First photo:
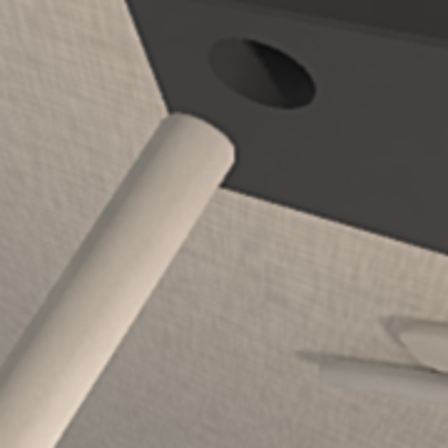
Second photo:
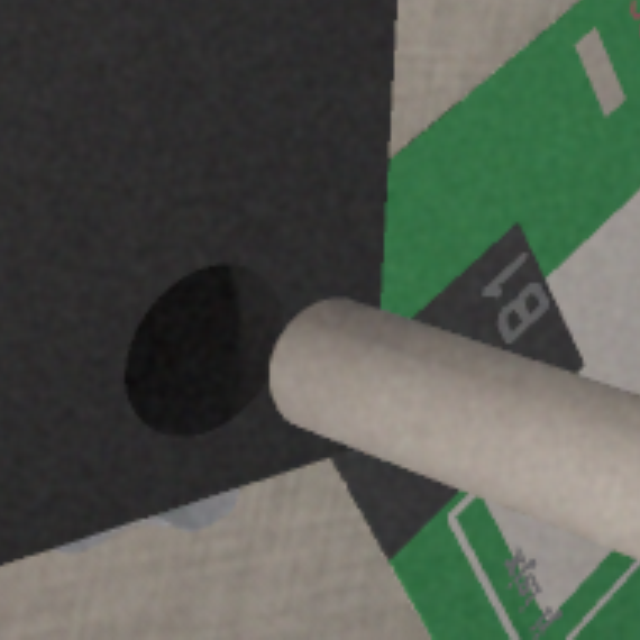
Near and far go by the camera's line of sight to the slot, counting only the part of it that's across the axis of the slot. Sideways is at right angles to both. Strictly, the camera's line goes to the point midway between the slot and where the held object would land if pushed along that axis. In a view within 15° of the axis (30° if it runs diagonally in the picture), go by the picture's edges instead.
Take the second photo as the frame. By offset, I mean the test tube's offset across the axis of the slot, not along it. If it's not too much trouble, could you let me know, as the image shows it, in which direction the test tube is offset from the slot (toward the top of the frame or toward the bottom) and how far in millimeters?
Toward the top of the frame, 3 mm
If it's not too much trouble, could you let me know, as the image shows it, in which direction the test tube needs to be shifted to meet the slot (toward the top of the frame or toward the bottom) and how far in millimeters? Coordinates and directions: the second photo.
Toward the bottom of the frame, 3 mm
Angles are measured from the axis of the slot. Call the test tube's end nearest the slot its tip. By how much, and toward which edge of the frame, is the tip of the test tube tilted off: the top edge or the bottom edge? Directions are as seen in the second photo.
6° toward the bottom edge
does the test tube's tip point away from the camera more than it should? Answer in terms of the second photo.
no
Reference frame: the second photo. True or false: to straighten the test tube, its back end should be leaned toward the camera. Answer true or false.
true
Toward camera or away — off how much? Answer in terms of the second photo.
2 mm away from the camera.
